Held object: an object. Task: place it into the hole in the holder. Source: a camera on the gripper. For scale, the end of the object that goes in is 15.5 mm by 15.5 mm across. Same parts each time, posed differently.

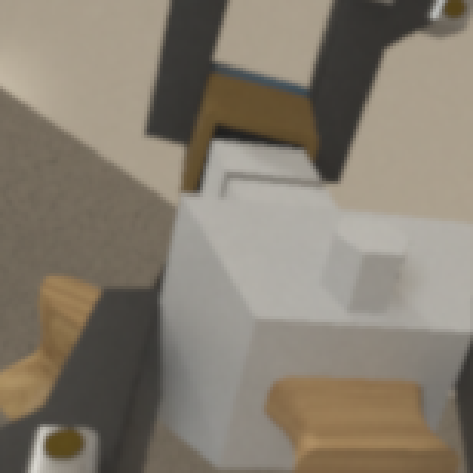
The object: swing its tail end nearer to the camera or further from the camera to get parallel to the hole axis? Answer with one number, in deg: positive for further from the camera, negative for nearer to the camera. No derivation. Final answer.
-3
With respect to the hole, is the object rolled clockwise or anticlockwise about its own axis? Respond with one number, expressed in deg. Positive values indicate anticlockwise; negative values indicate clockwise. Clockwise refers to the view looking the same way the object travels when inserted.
4
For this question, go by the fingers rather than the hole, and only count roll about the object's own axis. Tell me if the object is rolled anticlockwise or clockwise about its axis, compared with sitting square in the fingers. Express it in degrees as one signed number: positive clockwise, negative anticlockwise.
13
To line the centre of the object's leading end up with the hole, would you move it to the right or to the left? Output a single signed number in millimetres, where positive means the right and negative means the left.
0.0
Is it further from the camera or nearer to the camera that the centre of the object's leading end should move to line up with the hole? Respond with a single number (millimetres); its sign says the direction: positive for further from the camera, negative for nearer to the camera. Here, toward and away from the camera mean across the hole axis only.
0.0
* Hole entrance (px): [247, 175]
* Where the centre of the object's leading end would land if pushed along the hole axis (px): [247, 175]
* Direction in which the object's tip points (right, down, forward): [-0.26, -0.58, 0.77]
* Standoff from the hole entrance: 4.3 mm

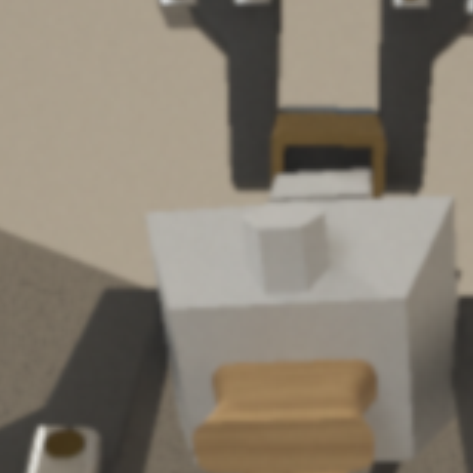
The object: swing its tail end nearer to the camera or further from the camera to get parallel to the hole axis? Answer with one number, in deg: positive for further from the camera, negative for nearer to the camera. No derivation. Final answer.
-4
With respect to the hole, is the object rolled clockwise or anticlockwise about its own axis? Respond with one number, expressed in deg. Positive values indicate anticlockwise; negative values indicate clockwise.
6
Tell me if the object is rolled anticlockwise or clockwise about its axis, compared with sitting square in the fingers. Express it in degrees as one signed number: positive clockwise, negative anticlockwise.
-6
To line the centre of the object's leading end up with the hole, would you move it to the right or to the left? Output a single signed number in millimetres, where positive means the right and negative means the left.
0.0
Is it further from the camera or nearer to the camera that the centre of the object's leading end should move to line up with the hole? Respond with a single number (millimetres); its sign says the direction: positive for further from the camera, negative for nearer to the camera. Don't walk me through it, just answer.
-2.2
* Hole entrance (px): [327, 188]
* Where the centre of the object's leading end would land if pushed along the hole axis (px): [327, 200]
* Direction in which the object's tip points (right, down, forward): [0.07, -0.47, 0.88]
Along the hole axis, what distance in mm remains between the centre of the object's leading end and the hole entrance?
Hard to tell from nearly end-on: roughly 2 to 21 mm. A look from the side would settle it.

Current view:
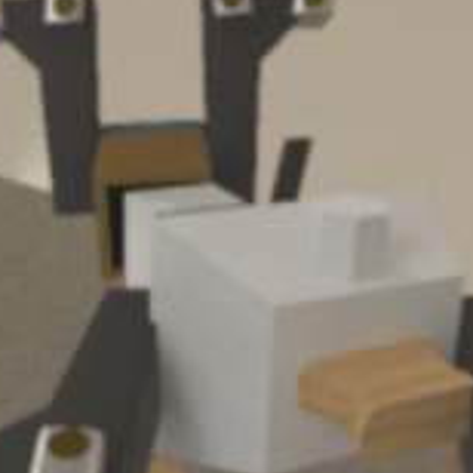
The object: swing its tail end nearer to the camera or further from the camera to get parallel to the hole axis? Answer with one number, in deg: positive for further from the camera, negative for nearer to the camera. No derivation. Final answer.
5
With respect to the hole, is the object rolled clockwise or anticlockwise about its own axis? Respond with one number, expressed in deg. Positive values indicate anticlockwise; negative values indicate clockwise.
-5
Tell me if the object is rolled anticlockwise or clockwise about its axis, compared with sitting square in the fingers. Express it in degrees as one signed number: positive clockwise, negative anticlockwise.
3
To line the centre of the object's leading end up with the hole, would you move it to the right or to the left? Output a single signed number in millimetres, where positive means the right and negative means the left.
-2.0
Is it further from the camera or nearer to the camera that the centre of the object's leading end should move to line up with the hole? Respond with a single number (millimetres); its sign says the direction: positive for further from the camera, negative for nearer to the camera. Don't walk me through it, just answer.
0.5
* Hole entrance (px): [154, 225]
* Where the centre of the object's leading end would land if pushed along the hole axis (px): [166, 222]
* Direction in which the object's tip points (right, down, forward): [-0.54, -0.39, 0.75]
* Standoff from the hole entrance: 3.9 mm

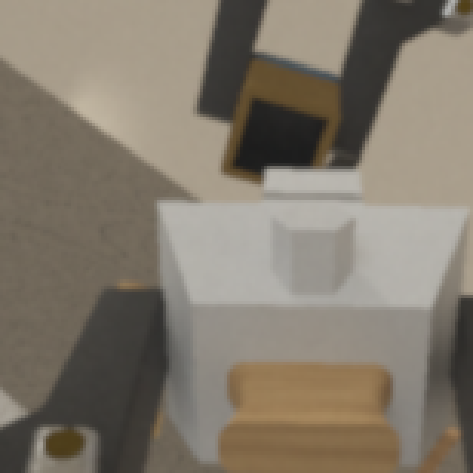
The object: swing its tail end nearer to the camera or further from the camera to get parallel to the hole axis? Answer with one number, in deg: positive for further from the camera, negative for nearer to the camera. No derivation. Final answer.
3
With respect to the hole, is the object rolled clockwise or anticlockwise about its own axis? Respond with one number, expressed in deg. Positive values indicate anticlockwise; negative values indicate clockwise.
16
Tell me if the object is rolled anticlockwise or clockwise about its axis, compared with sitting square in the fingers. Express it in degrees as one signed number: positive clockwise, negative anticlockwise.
0
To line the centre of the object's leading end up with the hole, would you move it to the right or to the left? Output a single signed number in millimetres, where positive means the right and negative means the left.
-7.0
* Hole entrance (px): [279, 143]
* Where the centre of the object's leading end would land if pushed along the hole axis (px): [314, 143]
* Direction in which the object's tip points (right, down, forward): [0.00, -0.48, 0.87]
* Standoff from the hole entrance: 33.5 mm

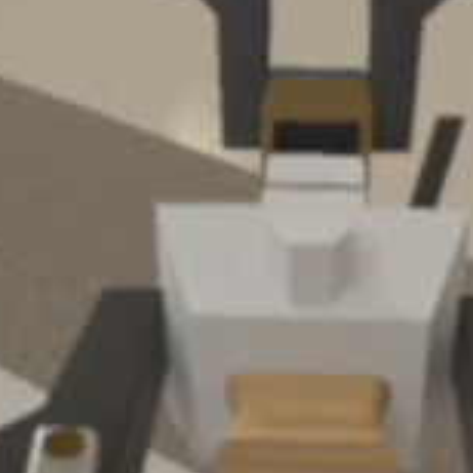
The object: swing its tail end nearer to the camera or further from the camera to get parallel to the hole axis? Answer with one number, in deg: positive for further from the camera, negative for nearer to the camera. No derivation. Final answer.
0
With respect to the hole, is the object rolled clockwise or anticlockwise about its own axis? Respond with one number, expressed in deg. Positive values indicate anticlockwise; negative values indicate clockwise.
0
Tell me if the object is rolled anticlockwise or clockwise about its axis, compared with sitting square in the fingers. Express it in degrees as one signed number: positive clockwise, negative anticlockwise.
0
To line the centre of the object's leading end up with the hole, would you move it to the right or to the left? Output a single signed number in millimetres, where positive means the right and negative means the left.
0.0
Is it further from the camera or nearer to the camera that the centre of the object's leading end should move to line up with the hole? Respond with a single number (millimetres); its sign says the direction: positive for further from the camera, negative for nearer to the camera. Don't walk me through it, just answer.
0.0
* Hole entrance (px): [315, 161]
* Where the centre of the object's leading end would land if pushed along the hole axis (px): [315, 161]
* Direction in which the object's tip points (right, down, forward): [0.01, -0.54, 0.84]
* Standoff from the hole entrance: 15.5 mm

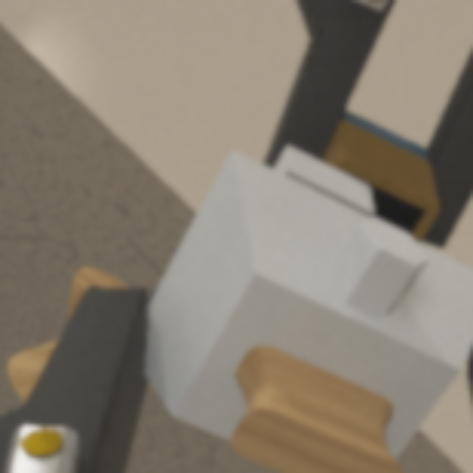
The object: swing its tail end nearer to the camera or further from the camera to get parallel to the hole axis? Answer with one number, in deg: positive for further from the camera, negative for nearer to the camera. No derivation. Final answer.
1
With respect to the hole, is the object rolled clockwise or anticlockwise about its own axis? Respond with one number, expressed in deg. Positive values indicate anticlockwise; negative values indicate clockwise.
-2
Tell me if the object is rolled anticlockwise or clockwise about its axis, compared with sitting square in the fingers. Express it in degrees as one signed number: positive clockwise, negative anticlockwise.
28
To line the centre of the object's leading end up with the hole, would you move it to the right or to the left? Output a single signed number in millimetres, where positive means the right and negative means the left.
10.2
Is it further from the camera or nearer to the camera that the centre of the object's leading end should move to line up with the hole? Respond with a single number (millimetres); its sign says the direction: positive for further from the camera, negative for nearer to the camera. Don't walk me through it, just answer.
6.6
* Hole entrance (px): [365, 227]
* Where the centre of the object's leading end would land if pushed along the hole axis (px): [306, 194]
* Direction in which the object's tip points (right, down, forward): [-0.03, -0.52, 0.85]
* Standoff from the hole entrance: 3.2 mm

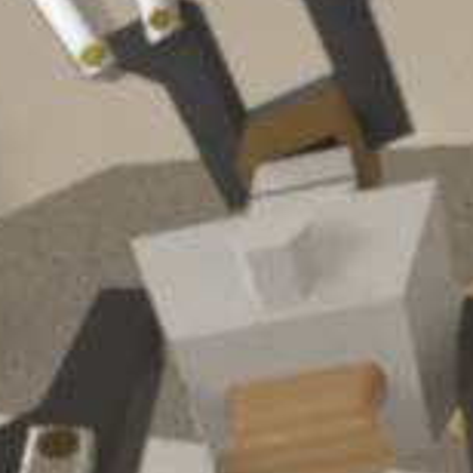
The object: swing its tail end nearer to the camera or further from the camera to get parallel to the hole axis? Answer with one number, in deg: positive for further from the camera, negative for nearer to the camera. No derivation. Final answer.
1
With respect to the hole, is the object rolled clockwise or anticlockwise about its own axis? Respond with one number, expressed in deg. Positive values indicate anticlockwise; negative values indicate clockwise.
-13
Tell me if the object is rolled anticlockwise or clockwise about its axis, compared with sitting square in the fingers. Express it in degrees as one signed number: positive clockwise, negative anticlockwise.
-14
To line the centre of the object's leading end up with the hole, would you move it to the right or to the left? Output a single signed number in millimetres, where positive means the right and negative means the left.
-0.1
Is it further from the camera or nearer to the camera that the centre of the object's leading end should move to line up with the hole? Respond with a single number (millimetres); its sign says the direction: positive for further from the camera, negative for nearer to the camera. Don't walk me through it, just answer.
-0.1
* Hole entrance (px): [312, 190]
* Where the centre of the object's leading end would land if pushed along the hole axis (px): [313, 191]
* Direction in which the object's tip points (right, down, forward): [0.01, -0.54, 0.84]
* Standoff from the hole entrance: 2.0 mm

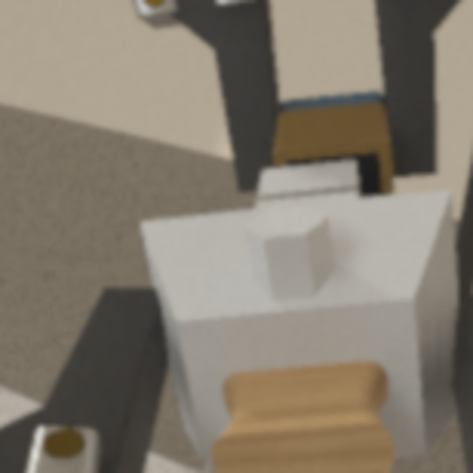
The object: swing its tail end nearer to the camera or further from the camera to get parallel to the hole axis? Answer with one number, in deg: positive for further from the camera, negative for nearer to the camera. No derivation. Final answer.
3
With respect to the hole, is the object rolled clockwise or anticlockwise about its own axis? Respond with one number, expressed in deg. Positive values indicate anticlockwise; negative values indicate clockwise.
0
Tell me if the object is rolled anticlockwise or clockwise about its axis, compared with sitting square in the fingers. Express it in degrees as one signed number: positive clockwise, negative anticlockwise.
-8
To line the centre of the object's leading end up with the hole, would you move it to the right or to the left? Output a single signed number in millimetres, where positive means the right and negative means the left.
3.8
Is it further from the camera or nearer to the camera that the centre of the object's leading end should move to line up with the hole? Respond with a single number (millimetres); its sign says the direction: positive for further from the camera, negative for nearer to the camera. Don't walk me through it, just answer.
-0.6
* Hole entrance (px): [336, 198]
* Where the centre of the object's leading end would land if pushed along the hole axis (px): [314, 201]
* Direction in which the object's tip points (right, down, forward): [0.01, -0.51, 0.86]
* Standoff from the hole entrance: 1.8 mm
